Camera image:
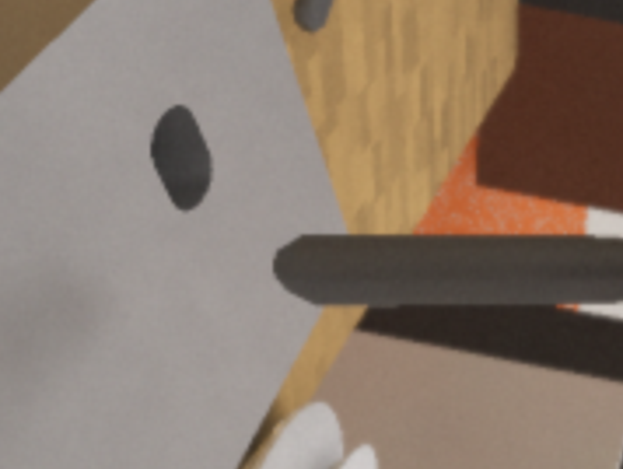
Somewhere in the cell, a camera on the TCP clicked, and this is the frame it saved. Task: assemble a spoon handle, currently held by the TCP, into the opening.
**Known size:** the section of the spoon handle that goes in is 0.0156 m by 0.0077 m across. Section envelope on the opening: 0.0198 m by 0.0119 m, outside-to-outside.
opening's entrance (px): (183, 159)
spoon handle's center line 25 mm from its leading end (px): (447, 270)
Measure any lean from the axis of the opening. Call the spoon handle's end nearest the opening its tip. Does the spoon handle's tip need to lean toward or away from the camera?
It needs to lean away from the camera.
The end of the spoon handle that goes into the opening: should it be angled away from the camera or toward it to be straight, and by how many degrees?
Away from the camera, 6°
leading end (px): (284, 270)
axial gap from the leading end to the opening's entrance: 23.3 mm
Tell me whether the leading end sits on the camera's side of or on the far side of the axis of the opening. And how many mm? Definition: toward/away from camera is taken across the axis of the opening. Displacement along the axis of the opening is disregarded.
camera's side, 5.4 mm
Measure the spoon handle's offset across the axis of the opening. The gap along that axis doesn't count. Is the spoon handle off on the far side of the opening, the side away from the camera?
No
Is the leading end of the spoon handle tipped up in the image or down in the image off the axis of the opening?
down
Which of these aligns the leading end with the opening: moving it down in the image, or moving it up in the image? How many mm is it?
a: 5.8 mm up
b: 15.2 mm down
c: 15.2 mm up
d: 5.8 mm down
c
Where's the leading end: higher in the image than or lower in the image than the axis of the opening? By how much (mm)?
lower, 15.2 mm
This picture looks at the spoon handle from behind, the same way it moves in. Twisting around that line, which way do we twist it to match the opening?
Clockwise.
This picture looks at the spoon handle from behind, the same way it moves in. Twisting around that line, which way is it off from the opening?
Counterclockwise.
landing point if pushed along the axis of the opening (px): (141, 249)
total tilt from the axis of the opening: 10°
